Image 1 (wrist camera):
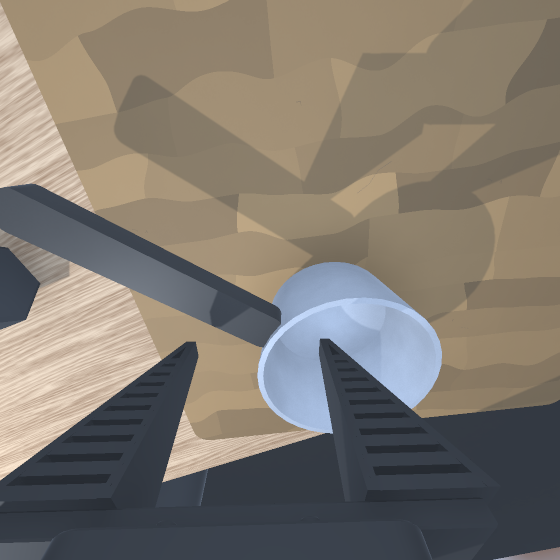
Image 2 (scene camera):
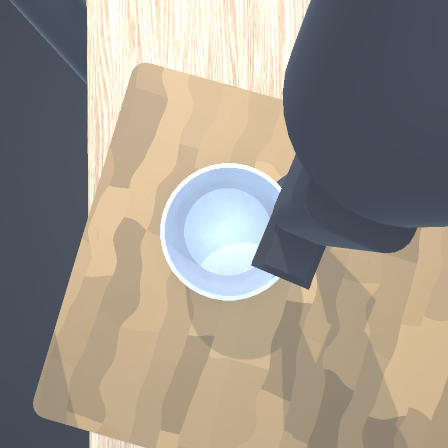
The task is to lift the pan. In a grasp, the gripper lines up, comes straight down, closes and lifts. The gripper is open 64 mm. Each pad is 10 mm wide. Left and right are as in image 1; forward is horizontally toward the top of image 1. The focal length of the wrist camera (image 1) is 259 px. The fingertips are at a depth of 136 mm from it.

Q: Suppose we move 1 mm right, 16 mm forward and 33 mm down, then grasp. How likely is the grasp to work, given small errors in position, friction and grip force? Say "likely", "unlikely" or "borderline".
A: unlikely

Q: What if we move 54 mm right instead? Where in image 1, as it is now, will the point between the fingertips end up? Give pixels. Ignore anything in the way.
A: [359, 346]

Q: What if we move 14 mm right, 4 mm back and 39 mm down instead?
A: [282, 311]

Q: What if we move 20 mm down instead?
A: [260, 325]

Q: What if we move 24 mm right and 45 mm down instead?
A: [296, 302]
